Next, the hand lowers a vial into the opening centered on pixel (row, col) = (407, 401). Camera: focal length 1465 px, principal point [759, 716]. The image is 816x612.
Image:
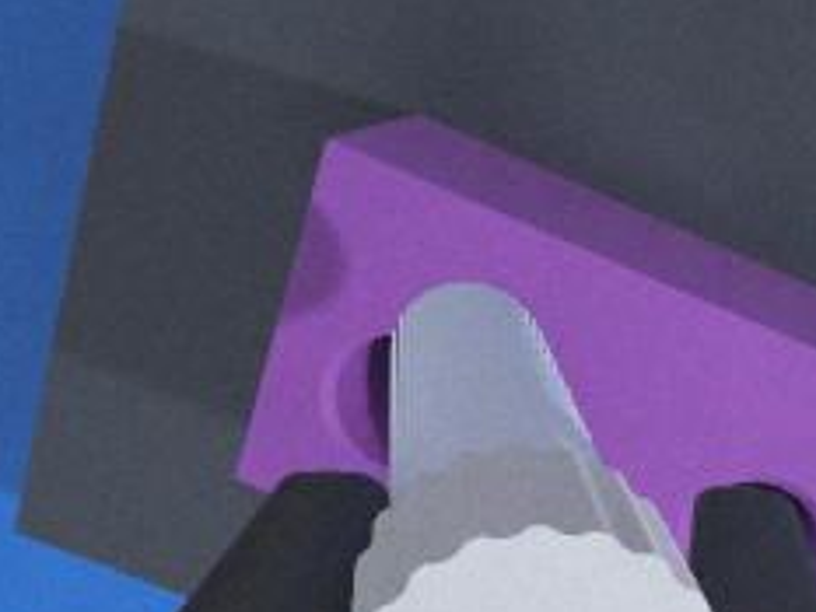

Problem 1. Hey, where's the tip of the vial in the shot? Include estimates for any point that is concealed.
[468, 359]
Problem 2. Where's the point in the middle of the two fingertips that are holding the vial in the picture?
[543, 509]
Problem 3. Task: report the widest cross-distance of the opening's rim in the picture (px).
147
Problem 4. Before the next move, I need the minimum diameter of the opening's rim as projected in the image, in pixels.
130
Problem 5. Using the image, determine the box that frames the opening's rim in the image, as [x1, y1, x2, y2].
[332, 337, 471, 475]
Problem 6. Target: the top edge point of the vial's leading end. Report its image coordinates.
[462, 288]
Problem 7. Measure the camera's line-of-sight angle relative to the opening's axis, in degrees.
20
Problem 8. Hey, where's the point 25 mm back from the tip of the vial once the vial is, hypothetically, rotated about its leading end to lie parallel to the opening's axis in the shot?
[390, 441]
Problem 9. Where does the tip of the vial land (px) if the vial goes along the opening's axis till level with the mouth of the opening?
[507, 317]
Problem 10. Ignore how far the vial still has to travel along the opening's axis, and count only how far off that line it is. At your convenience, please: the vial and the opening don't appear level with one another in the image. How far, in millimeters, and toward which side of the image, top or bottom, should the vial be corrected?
Toward the bottom, 8.3 mm
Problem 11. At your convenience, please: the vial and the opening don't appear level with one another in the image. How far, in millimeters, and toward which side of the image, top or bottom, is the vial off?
Toward the top, 8.3 mm
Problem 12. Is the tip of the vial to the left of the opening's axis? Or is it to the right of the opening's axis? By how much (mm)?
10.6 mm right
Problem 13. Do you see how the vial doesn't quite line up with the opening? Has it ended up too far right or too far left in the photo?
It's ended up too far right.
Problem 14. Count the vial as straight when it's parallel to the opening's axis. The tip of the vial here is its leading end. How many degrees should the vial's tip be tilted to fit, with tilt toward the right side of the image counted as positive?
14°
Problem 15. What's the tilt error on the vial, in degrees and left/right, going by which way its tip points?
14° left
